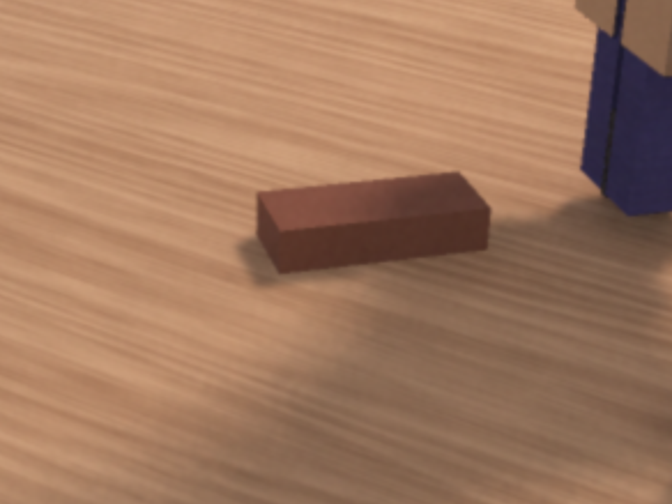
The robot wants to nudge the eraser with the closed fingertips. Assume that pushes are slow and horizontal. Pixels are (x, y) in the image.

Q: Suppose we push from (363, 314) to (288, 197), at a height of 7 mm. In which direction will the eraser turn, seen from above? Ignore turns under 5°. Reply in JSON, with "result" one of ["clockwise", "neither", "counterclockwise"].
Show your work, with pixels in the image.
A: In the image, it goes mostly up.
The center of mass is at (372, 221).
The push's line passes left of the center of mass.
Pushing up, left of the center of mass, turns it clockwise.
Answer: {"result": "clockwise"}
